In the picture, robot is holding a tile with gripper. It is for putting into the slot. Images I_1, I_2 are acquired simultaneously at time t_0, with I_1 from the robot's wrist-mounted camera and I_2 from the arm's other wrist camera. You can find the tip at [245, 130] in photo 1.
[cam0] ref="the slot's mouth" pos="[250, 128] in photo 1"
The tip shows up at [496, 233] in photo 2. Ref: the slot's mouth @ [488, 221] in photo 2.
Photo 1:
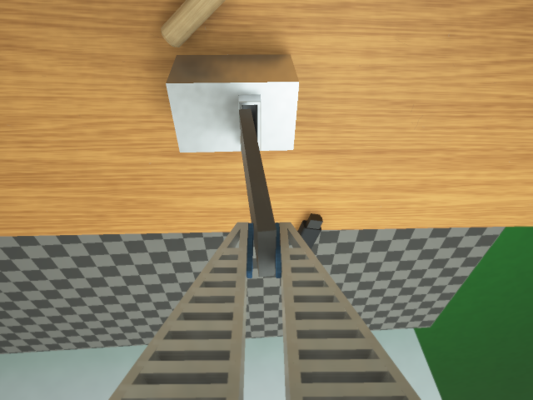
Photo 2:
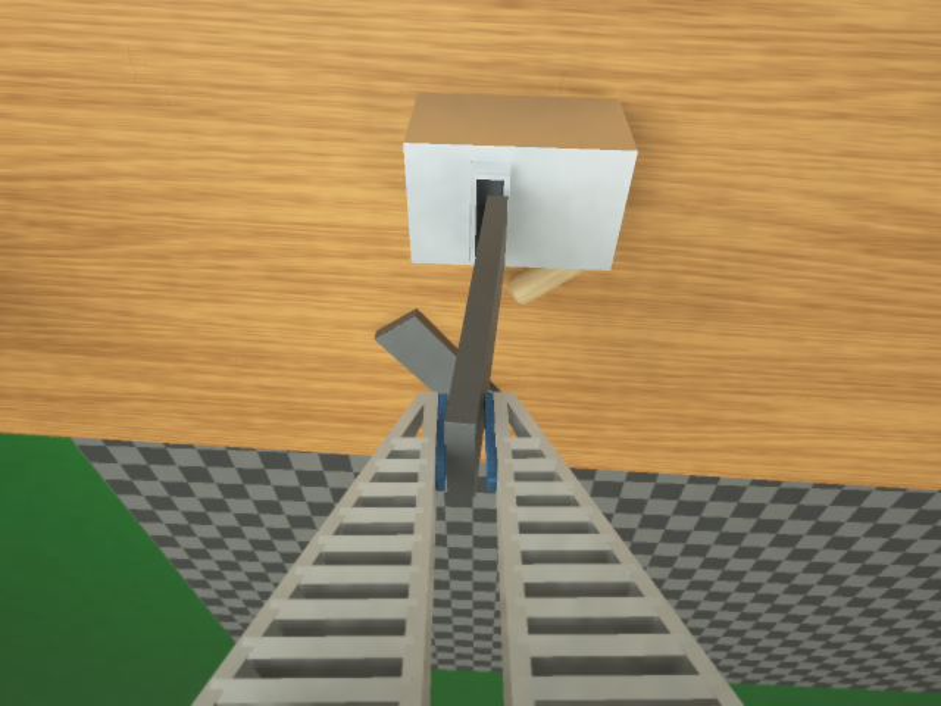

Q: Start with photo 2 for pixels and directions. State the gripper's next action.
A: Swing the tile's back end 4° right, pivoting on its tip. Move the tile 3 mm left and 1 mm closer to the camera. Then push it straight in.
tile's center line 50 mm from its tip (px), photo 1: [254, 184]
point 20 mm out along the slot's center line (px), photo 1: [251, 146]
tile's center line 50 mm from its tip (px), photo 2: [481, 332]
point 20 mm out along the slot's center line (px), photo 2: [487, 254]
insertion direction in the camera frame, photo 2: [0.04, -0.70, 0.71]
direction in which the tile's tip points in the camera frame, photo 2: [0.12, -0.70, 0.70]
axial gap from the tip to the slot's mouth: 5 mm
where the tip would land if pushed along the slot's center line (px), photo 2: [496, 224]
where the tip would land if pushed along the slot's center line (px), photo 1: [245, 126]

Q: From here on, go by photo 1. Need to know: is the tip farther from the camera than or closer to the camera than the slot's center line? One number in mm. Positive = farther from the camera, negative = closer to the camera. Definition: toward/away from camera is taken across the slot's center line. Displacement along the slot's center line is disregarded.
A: -1

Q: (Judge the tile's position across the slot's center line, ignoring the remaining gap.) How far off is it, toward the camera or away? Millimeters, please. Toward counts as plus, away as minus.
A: +1 mm
